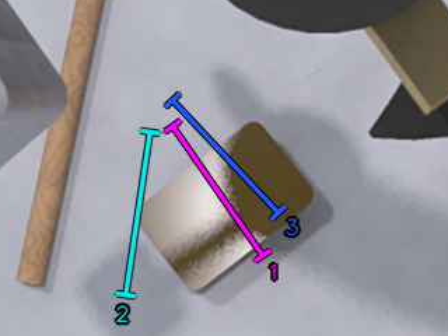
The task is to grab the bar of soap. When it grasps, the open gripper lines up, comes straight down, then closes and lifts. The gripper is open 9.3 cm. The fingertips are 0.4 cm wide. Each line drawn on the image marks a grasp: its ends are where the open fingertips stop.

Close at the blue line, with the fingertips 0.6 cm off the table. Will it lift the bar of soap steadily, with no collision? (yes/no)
no
